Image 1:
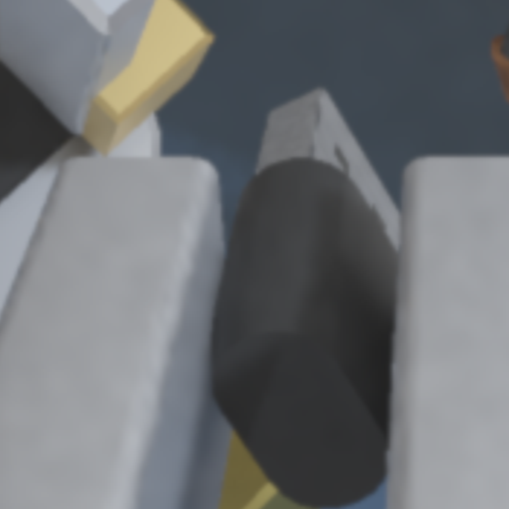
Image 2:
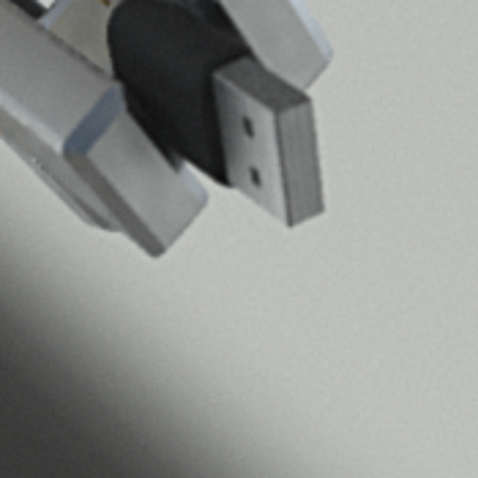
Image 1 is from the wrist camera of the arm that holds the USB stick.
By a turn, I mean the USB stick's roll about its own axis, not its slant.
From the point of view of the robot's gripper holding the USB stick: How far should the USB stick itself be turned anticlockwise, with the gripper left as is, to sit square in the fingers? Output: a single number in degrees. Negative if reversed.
-27

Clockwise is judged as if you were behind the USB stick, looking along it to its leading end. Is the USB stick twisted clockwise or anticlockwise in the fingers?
Anticlockwise

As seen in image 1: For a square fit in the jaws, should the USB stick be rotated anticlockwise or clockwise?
Clockwise

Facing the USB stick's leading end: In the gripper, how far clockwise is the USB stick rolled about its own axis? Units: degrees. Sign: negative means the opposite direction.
+27
